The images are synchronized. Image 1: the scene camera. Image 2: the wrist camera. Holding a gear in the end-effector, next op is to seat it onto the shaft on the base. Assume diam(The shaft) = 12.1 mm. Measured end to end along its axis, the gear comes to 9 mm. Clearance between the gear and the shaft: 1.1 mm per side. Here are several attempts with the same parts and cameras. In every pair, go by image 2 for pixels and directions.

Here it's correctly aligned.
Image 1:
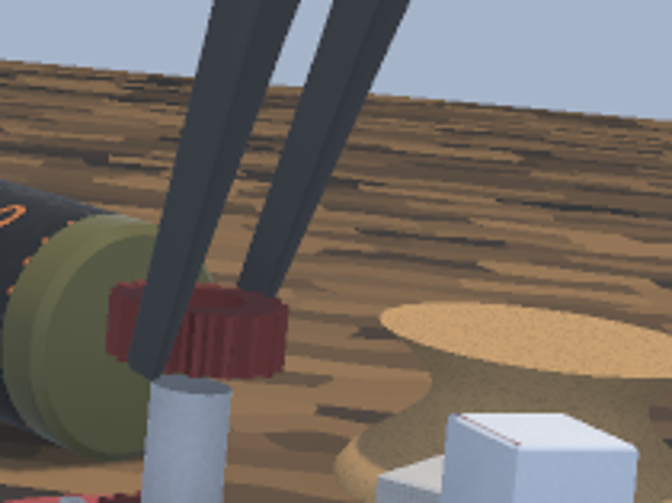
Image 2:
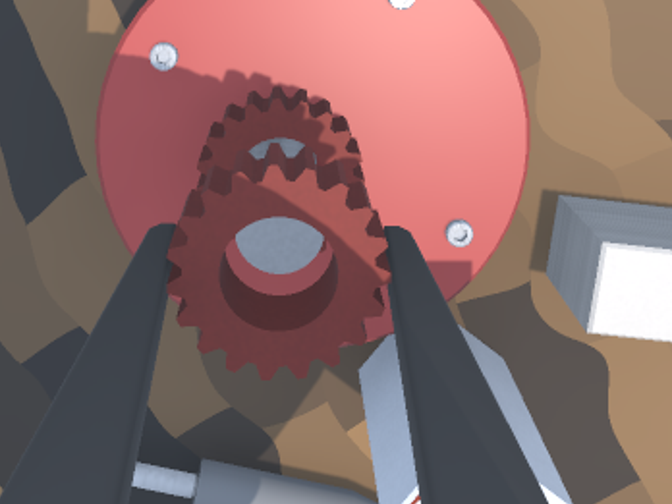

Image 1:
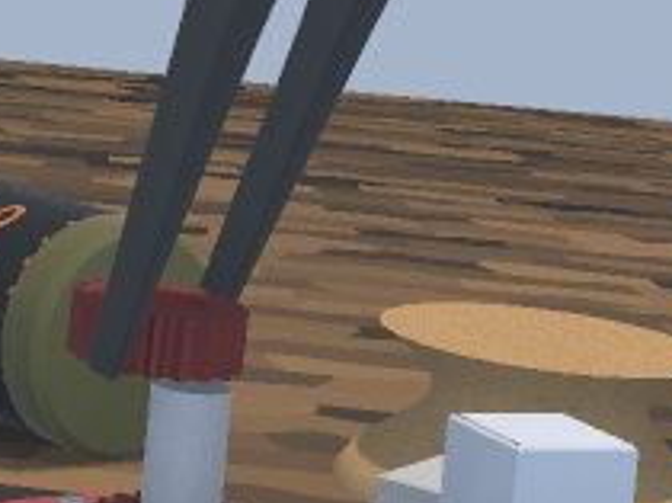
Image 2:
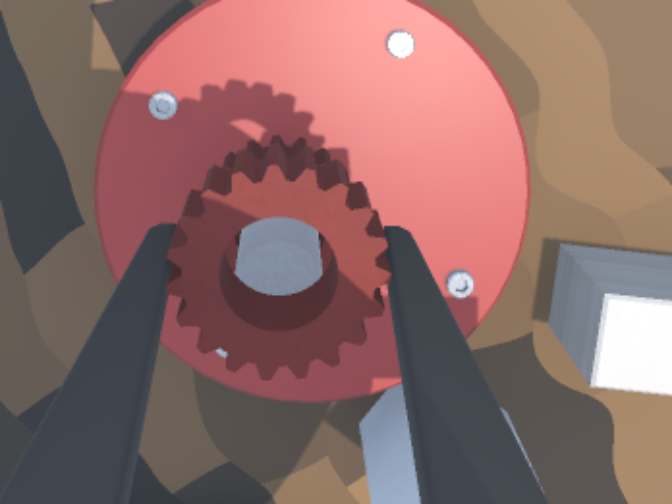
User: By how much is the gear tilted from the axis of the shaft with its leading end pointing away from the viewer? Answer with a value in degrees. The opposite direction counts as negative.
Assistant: -2.3
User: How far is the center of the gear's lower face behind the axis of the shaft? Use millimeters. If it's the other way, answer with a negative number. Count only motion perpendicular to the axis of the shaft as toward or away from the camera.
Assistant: -6.8
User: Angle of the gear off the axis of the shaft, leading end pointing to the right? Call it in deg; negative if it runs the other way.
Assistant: -0.1
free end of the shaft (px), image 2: [278, 285]
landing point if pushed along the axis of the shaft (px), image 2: [279, 236]

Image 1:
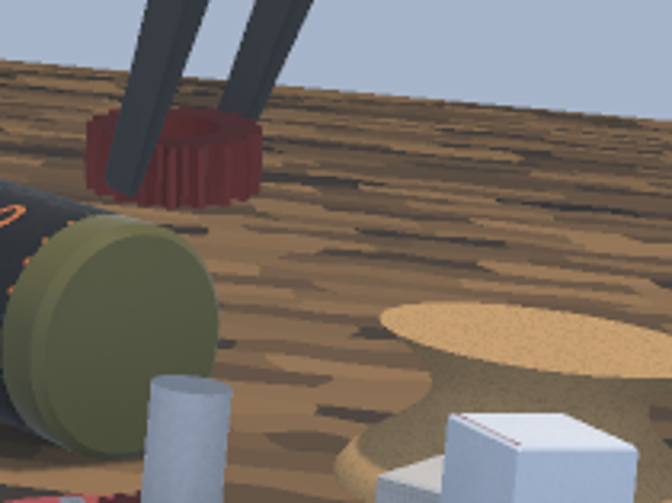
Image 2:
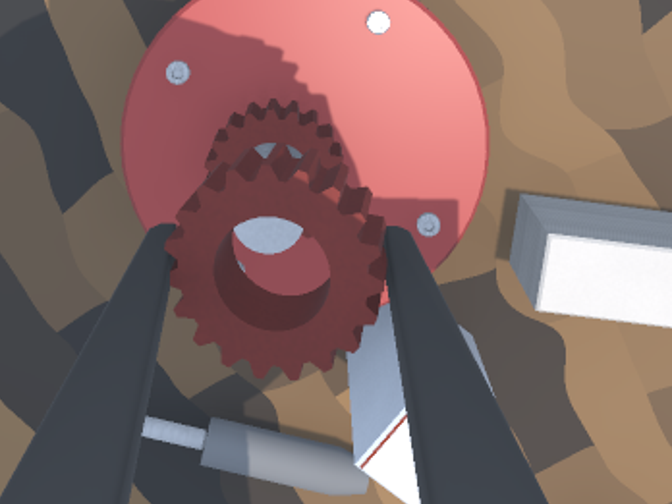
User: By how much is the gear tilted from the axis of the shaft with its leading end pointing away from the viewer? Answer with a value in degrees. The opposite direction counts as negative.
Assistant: -1.1
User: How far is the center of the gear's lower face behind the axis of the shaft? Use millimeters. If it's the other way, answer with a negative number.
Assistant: -8.4
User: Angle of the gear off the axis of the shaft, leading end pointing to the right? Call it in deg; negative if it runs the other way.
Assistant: 8.7
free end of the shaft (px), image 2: [268, 218]
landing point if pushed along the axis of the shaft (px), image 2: [291, 172]

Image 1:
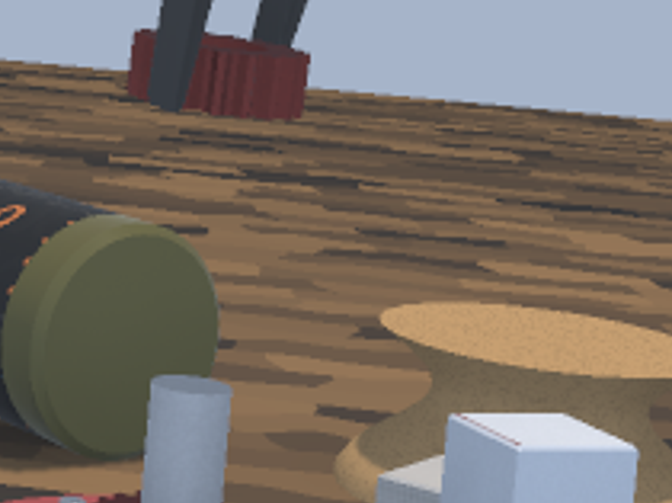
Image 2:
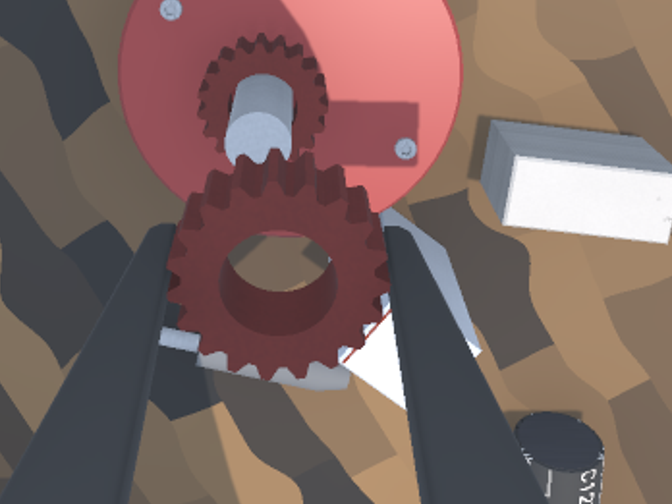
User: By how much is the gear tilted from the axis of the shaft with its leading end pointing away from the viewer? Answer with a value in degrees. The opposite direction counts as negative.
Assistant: -2.7
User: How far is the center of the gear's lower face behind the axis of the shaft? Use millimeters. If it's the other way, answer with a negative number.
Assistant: -3.1
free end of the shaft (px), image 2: [258, 144]
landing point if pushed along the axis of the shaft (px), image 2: [284, 129]
